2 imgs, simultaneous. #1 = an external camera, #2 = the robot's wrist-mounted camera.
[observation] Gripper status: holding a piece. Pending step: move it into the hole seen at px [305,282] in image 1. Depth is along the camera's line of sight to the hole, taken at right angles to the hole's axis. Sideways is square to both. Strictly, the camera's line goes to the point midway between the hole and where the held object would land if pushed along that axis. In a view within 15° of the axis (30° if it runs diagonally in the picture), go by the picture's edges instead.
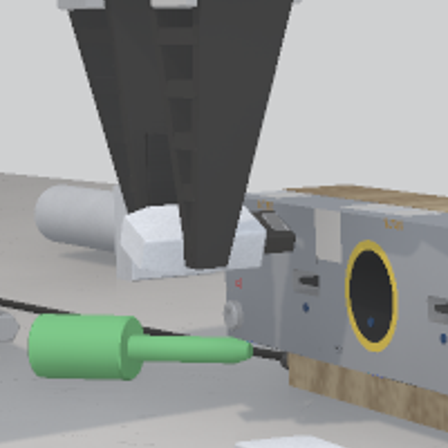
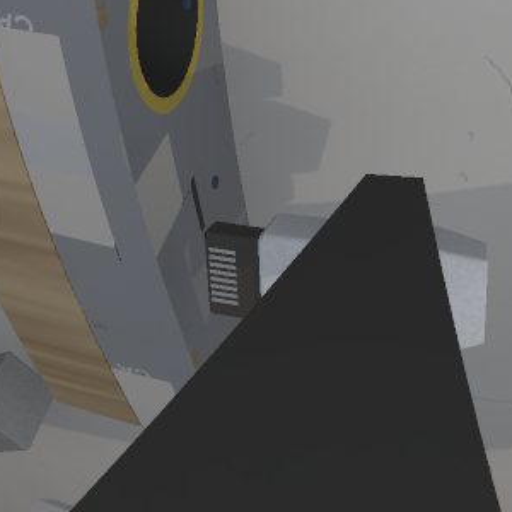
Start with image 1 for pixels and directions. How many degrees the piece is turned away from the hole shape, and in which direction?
23° clockwise

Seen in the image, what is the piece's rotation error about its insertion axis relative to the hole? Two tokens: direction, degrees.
clockwise 23

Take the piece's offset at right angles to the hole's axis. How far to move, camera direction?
1.3 mm away from the camera.

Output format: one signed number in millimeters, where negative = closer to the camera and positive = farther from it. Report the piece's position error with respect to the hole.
-1.3

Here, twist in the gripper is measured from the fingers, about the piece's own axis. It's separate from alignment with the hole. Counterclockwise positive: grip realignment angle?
+23°

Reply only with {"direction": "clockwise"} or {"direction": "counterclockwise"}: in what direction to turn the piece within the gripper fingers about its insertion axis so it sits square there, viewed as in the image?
{"direction": "counterclockwise"}

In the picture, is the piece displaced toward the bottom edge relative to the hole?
No
